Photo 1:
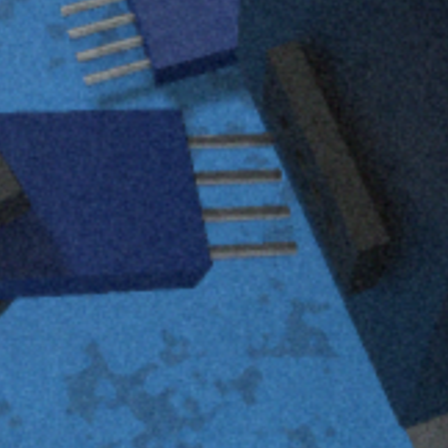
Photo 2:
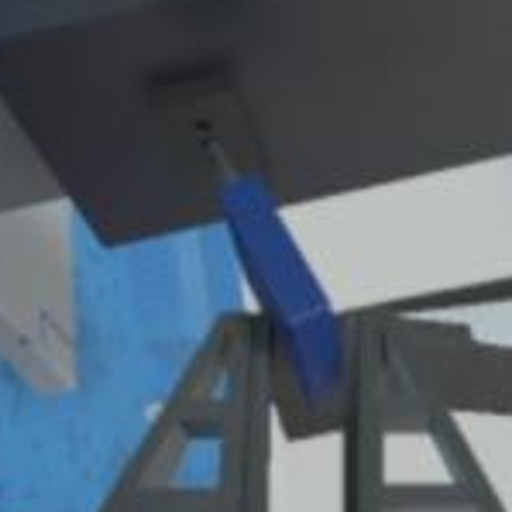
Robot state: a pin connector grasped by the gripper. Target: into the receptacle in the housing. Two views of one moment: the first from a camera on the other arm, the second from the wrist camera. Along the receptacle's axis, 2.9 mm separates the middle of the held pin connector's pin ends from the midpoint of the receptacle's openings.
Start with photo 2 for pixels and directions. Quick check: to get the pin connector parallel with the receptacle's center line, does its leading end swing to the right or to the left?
right

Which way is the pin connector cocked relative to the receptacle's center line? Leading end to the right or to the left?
left
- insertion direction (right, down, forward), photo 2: [-0.18, -0.77, 0.61]

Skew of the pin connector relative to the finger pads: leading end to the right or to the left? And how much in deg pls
left, 26°
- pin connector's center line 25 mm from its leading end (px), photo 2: (306, 331)
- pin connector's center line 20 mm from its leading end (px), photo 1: (66, 203)
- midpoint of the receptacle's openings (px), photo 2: (213, 153)
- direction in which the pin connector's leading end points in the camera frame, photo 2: [-0.43, -0.56, 0.71]

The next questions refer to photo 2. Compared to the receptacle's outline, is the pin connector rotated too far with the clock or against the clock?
with

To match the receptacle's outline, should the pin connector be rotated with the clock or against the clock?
against

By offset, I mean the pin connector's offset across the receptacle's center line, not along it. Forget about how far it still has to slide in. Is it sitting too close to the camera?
No

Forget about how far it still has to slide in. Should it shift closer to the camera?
Yes
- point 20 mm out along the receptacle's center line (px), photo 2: (231, 306)
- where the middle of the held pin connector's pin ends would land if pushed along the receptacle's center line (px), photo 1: (312, 183)
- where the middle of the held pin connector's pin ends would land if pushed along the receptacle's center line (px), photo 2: (219, 157)

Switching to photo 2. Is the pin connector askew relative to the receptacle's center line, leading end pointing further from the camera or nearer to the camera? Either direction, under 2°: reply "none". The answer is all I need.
further
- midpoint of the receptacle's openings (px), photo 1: (307, 175)
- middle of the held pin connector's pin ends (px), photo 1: (283, 194)
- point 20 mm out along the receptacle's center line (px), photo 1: (97, 250)
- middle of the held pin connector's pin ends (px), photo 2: (221, 177)

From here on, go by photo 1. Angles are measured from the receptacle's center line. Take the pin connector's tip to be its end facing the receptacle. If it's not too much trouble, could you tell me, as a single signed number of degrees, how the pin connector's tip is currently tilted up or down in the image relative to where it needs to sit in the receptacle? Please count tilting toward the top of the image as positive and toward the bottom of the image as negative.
-16°

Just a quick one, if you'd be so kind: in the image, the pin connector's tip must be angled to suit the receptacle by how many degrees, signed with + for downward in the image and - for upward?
-16°

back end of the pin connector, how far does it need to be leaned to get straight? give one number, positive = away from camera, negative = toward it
+12°
